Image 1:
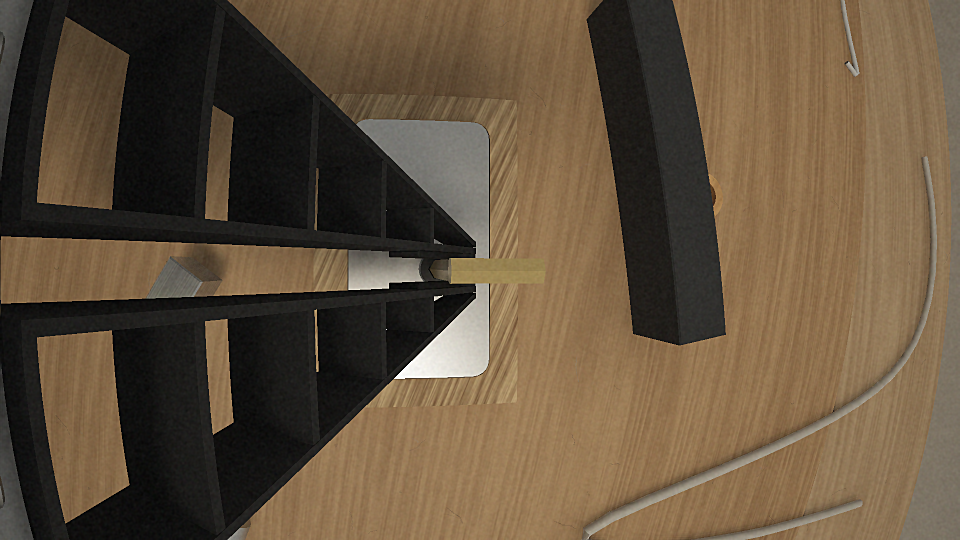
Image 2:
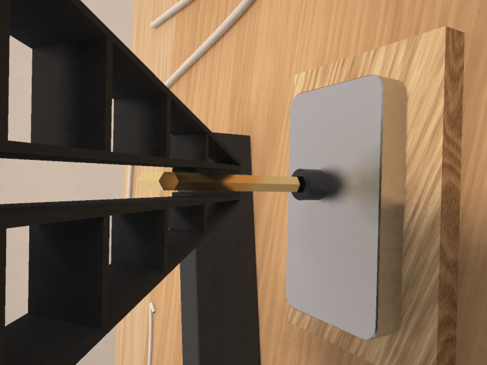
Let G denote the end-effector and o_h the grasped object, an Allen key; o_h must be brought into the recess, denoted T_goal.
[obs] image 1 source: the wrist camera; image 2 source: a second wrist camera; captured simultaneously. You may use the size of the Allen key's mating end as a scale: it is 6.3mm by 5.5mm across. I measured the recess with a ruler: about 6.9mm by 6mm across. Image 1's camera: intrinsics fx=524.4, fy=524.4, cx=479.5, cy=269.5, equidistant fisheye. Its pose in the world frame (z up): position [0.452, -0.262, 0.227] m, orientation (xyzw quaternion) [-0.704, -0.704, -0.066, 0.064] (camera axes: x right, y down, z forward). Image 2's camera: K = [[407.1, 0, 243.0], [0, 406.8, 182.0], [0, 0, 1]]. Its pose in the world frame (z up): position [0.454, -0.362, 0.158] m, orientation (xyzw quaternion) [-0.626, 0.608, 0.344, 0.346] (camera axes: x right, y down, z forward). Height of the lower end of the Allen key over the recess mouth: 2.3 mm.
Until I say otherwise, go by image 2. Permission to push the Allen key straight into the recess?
Yes. It's lined up and straight, so slide it straight in.
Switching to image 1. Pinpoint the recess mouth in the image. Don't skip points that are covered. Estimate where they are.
x=438, y=269
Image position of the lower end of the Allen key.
x=439, y=269
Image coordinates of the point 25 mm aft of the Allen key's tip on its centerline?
x=449, y=269
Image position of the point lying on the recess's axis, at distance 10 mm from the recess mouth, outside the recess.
x=442, y=269
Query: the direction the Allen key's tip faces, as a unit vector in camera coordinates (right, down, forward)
[-0.18, -0.01, 0.98]
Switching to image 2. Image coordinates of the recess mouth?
x=299, y=184
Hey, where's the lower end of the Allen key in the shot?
x=295, y=184
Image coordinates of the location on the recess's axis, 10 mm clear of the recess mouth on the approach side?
x=278, y=184
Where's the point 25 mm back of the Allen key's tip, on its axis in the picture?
x=236, y=182
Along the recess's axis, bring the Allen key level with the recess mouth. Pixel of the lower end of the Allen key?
x=300, y=184
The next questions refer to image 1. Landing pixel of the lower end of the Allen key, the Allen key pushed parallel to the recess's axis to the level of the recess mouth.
x=438, y=269
